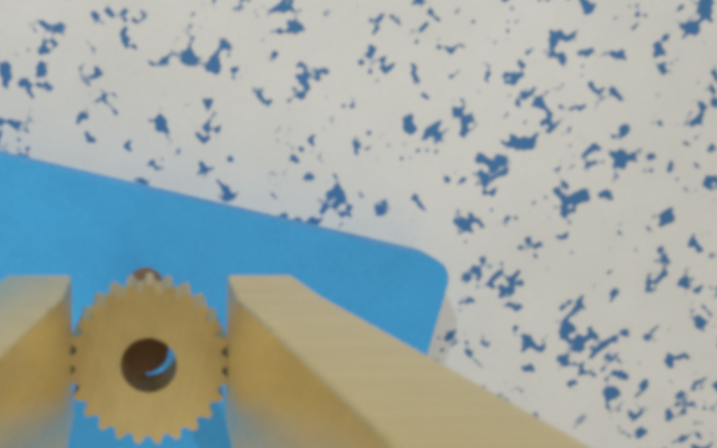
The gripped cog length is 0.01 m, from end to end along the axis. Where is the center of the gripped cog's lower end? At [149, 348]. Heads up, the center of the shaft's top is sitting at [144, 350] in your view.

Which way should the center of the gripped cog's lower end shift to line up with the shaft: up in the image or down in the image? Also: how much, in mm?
0 mm
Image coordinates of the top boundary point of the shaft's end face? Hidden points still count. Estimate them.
[144, 326]
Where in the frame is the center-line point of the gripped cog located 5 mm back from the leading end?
[148, 356]
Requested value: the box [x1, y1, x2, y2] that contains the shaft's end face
[120, 326, 168, 373]
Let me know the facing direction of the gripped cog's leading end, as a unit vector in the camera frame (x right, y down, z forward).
[0.00, -0.18, 0.98]
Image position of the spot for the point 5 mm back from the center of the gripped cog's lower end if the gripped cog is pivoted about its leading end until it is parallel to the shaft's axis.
[148, 357]
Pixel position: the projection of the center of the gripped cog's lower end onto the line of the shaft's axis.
[144, 350]
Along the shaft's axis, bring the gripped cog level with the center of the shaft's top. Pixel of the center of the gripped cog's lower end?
[149, 348]
